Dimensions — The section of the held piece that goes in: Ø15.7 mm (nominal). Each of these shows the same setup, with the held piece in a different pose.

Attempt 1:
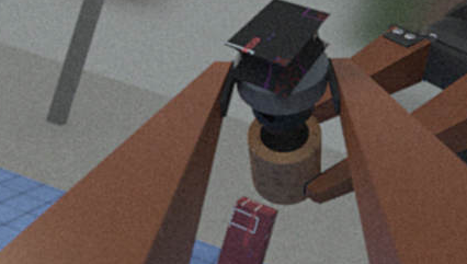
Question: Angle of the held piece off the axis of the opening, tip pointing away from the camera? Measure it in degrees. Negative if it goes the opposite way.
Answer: 0
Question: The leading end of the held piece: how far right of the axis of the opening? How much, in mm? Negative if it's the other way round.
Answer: 0.0
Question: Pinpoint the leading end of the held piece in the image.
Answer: [283, 120]

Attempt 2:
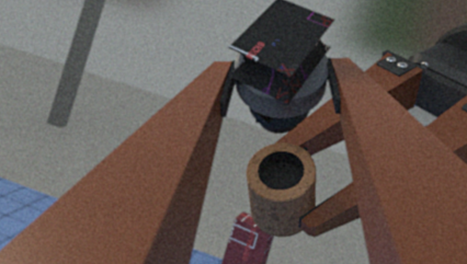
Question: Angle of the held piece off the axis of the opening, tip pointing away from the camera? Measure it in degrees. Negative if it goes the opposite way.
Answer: +6
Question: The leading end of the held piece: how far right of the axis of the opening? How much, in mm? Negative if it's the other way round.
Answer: +0.3
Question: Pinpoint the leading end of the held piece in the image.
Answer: [278, 116]

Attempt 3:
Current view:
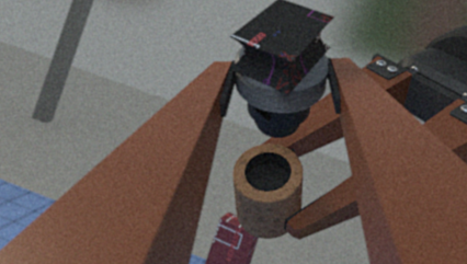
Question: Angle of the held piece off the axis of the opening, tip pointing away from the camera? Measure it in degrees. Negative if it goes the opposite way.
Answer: -3
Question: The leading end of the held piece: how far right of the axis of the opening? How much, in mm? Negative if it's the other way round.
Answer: +3.8
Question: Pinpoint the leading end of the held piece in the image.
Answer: [277, 122]

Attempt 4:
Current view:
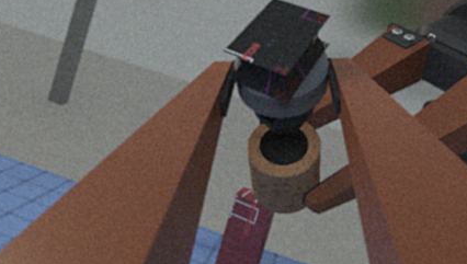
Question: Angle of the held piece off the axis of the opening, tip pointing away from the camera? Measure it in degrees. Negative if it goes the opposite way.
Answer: +2
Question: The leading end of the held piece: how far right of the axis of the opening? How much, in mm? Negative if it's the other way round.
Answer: +0.8
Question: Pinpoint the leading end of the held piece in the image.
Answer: [284, 116]

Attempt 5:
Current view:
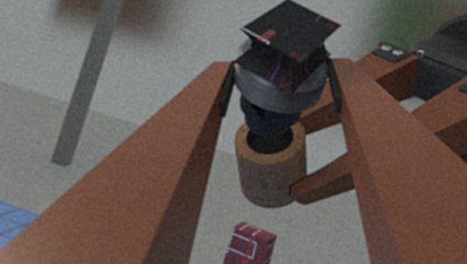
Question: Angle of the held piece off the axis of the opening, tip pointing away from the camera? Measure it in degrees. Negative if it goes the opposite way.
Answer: +3
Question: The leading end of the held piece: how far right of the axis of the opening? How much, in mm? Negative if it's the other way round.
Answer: -0.8
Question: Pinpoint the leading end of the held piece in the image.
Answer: [266, 121]

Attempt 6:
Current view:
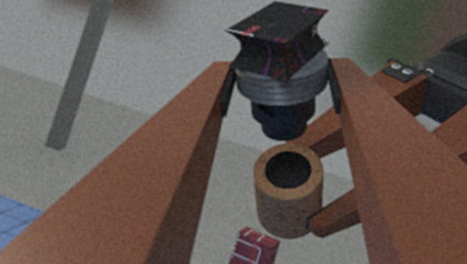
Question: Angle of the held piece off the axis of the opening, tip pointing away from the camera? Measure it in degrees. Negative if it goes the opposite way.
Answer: -10
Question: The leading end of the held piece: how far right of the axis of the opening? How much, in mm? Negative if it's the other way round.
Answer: -0.7
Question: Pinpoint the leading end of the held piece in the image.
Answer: [284, 127]

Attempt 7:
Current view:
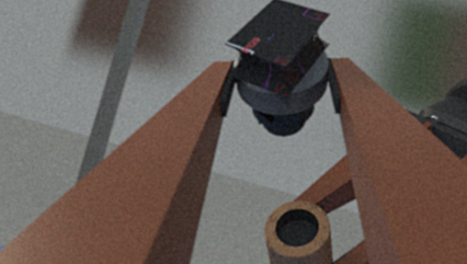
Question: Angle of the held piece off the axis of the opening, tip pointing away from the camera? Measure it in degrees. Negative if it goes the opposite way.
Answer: +8
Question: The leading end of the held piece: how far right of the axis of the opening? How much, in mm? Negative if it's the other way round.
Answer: +0.3
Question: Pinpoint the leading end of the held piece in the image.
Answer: [283, 120]

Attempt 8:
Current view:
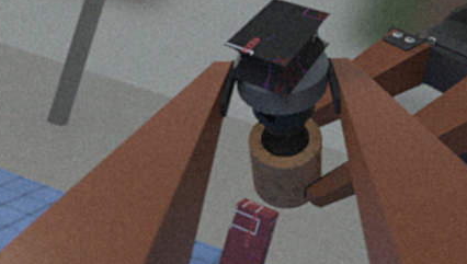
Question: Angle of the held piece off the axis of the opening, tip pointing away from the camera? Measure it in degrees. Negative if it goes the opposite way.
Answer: 0
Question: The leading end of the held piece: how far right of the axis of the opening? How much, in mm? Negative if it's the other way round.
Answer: 0.0
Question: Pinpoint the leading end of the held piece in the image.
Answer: [284, 120]
